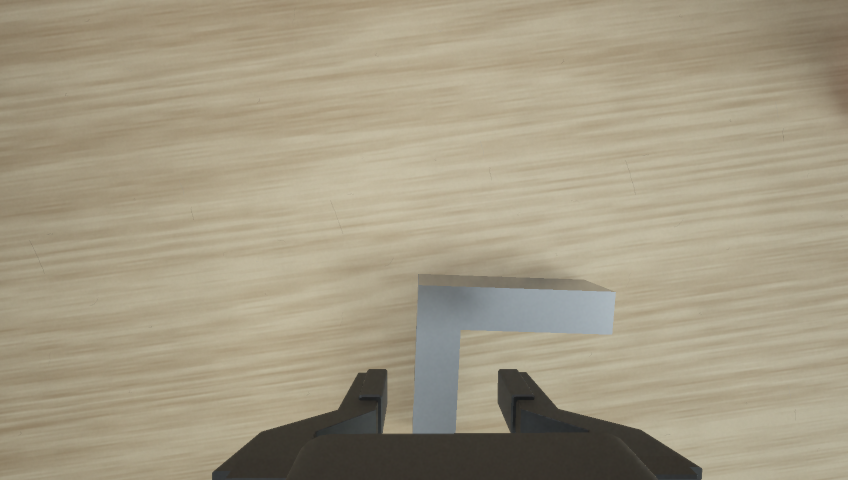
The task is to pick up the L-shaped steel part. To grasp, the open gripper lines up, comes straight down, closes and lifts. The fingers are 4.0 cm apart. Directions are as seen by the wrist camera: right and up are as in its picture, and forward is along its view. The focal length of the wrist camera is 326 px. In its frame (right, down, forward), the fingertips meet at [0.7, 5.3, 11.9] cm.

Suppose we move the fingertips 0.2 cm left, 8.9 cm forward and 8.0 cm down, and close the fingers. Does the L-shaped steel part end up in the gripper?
No

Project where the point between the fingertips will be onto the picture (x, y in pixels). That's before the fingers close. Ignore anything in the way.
[432, 448]

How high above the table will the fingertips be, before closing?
0.7 cm

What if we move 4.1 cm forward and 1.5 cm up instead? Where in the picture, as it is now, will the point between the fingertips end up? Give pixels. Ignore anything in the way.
[437, 317]

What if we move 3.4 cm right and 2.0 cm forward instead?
[519, 365]

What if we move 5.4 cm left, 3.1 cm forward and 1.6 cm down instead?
[321, 391]

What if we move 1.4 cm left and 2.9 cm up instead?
[404, 307]

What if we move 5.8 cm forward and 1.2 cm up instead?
[436, 316]

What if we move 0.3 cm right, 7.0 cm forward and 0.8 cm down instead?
[440, 345]

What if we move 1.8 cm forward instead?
[439, 367]
